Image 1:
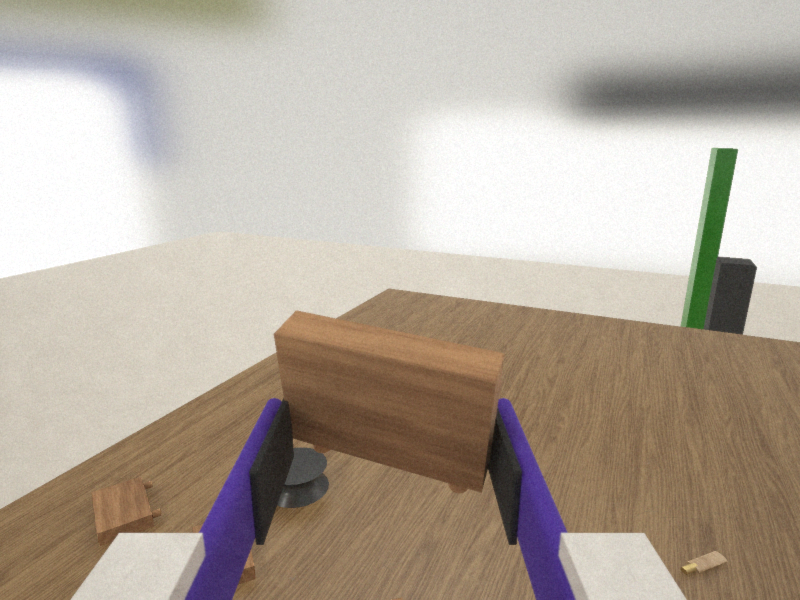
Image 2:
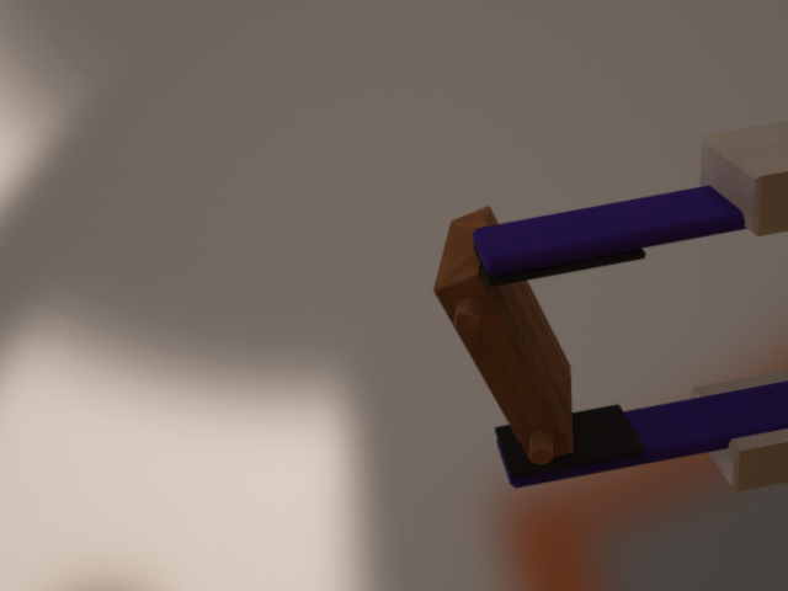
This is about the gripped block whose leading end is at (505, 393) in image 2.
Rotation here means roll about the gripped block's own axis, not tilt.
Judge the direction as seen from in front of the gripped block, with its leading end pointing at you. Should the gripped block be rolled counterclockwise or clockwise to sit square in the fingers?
clockwise

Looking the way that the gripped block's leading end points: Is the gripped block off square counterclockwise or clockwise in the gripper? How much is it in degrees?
20° clockwise

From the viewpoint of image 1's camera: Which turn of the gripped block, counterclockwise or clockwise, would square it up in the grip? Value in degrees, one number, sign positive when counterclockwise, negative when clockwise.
+20
